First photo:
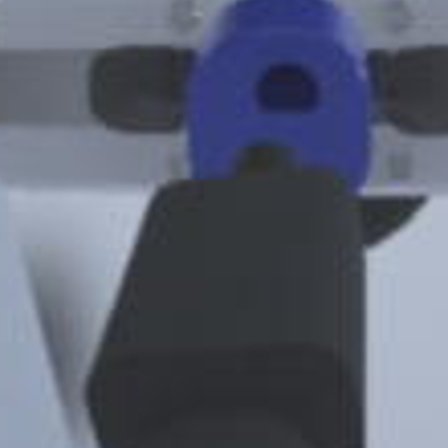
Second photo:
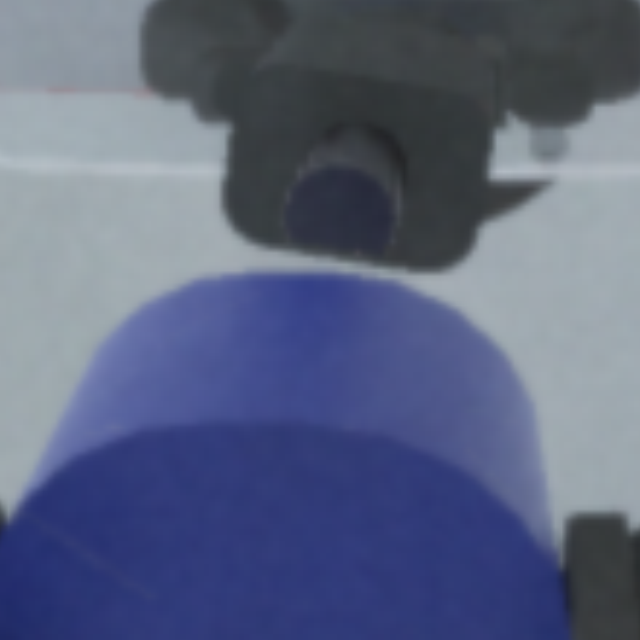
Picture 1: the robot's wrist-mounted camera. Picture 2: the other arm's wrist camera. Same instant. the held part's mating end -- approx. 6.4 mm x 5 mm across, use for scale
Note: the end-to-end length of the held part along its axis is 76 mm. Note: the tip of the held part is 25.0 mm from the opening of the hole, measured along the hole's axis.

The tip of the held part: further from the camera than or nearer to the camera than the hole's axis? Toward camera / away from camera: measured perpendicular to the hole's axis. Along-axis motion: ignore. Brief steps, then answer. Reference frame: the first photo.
The first photo: tip at (267, 172), hole at (287, 93)
The second photo: tip at (339, 218), hole at (282, 423)
Let g be the gap along the axis, d the offset away from the first photo's camera, and s the offset to the right in the first photo
s ≈ -1.2 mm
In the first photo it looks 6.9 mm out along the axis: 0.33 g + 0.94 d + 0.01 s = 6.9
In the second photo it looks 11.8 mm out along the axis: 0.41 g - 0.88 d - 0.25 s = 11.8
Solving: g = 25.0 mm, d = -1.4 mm
=> nearer
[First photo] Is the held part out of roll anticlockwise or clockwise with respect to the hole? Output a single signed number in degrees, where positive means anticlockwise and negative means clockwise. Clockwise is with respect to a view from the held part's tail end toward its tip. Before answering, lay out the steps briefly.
Across its tip, its midline runs from (231, 176) to (304, 168)
Matched to the hole, that would run from (230, 171) to (304, 172)
So it's rolled about 9° anticlockwise
=> 9
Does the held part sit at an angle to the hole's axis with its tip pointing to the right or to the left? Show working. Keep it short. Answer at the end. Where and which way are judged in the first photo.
Tip at (267, 172)
30 mm back along its center line: (235, 373)
If it were straight, that would be at (250, 353)
The difference has a component of 14.3 px to the left
At about 15.76 px/mm, that's 14.3 / 15.76 = 0.9 mm
Its tail end leans asin(0.9 / 30) = 2° that way, so its tip points to the right
=> right
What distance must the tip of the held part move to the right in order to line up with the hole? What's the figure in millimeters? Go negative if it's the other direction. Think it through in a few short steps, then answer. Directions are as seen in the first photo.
Tip at (267, 172), hole at (287, 93)
Gap along the axis ≈ 25.0 mm
Pushed straight in, it lands at (276, 79)
Its miss has a component of 11.9 px to the left
Scale that way ≈ 9.54 px/mm
Offset = 11.9 / 9.54 = 1.2 mm
=> 1.2
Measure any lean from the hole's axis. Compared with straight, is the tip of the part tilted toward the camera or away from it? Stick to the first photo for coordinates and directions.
The tip is tilted 3° toward the camera.
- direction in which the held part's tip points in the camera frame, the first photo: [0.04, -0.24, 0.97]
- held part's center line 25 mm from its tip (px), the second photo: (370, 131)
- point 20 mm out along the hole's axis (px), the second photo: (313, 272)
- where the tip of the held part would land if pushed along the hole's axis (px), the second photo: (309, 392)
